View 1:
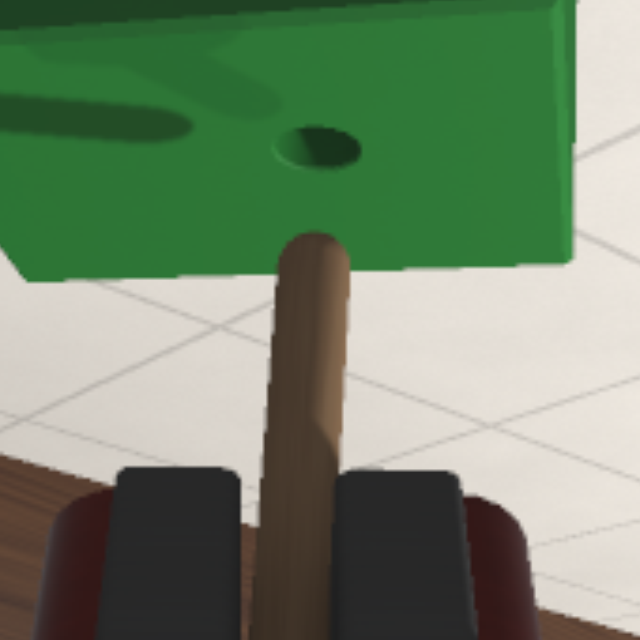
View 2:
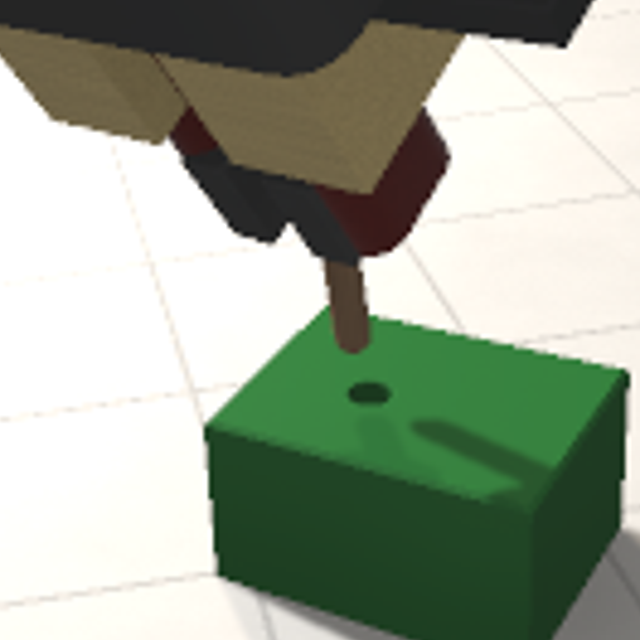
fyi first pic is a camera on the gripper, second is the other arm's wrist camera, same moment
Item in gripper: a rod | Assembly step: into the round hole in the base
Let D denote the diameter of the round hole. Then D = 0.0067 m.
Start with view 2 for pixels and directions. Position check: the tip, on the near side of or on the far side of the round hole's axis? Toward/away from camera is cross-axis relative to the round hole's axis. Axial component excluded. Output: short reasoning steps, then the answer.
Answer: View 2: tip at [355, 349], round hole at [370, 393]
View 1: tip at [315, 239], round hole at [316, 150]
Let g be the gap along the axis, d the offset away from view 2's camera, and s the offset to the right in view 2
s ≈ -2.1 mm
In view 2 it looks 6.6 mm out along the axis: 0.85 g + 0.53 d = 6.6
In view 1 it looks 0.3 mm across the axis (right is positive): 0.61 d - 0.79 s = 0.3
Solving: g = 9.2 mm, d = -2.2 mm
=> Near side
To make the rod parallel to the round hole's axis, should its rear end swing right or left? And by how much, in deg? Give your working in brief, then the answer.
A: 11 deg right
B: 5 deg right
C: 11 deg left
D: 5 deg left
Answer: Tip at [355, 349]
10 mm back along its center line: [346, 296]
If it were straight, that would be at [353, 291]
The difference has a component of 6.3 px left
At about 6.85 px/mm, that's 6.3 / 6.85 = 0.9 mm
Its rear end leans asin(0.9 / 10) = 5° that way, so its tip points right
=> B
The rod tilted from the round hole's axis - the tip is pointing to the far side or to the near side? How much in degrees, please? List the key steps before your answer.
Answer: If it were straight, the rod would be seen about 59° from end-on
It's seen about 52° from end-on
Its rear end leans 59 - 52 = 7° to the near side, so its tip points to the far side
=> 7 deg to the far side
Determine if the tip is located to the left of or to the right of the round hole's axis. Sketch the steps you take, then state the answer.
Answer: Tip at [355, 349], round hole at [370, 393]
Gap along the axis ≈ 9.3 mm
Pushed straight in, it lands at [356, 401]
Its miss has a component of 13.9 px left
Scale that way ≈ 6.58 px/mm
Offset = 13.9 / 6.58 = 2.1 mm
=> Left
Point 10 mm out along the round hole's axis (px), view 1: [310, 265]
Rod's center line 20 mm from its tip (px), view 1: [300, 470]
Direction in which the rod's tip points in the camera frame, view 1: [0.08, -0.91, 0.41]
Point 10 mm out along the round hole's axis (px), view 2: [368, 337]
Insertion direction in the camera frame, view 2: [0.11, 0.88, 0.46]
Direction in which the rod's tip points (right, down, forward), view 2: [0.22, 0.81, 0.55]
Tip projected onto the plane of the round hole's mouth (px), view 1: [322, 130]
